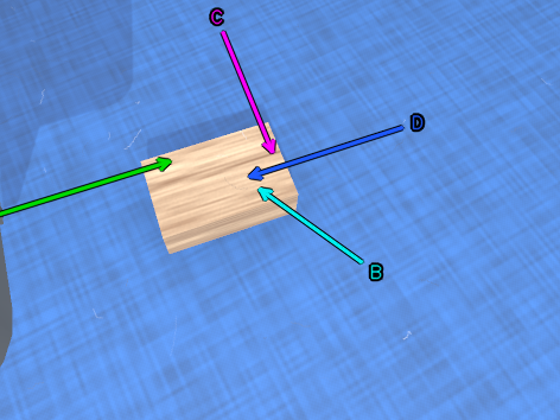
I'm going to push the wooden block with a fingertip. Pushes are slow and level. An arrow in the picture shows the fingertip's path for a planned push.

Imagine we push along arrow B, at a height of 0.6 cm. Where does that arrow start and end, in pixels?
From [361, 262] to [260, 189]

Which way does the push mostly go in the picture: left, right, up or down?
left

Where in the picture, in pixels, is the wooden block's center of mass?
[219, 187]

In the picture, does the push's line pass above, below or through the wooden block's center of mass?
Above it

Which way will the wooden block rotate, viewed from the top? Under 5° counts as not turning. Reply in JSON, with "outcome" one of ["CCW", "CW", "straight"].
{"outcome": "CCW"}
